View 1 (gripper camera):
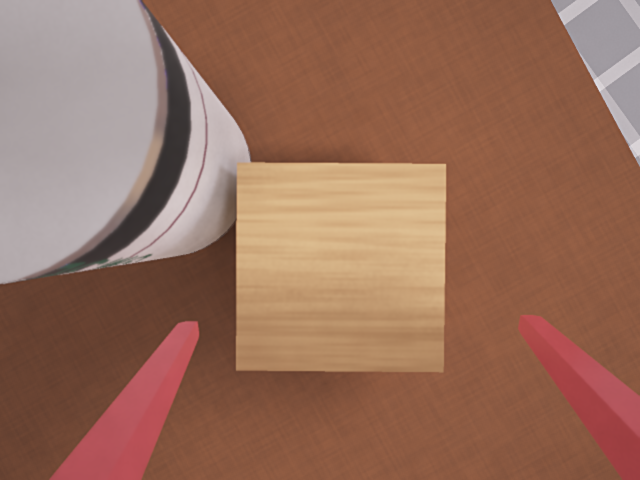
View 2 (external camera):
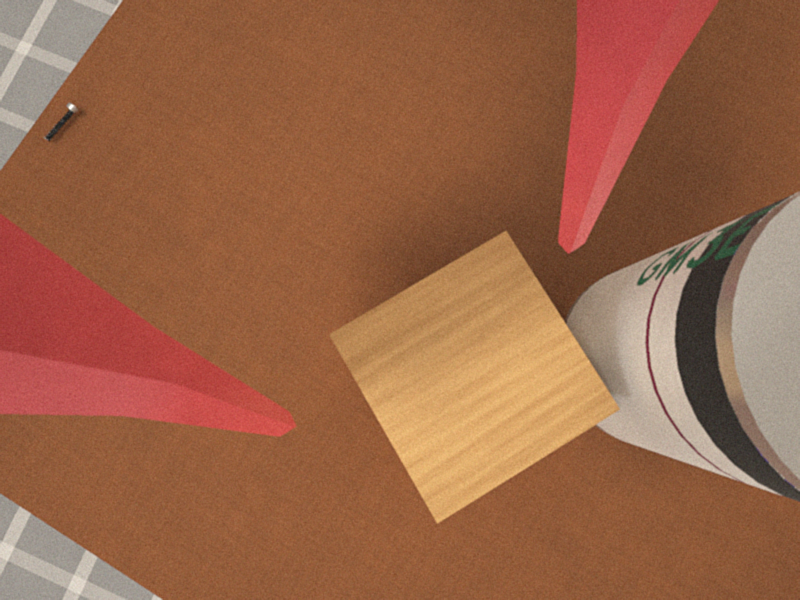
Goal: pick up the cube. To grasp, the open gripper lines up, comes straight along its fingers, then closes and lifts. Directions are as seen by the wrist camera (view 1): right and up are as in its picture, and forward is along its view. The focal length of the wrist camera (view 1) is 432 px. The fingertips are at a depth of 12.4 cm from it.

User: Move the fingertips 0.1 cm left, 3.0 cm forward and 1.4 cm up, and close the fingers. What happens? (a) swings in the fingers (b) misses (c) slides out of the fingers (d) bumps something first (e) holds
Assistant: e
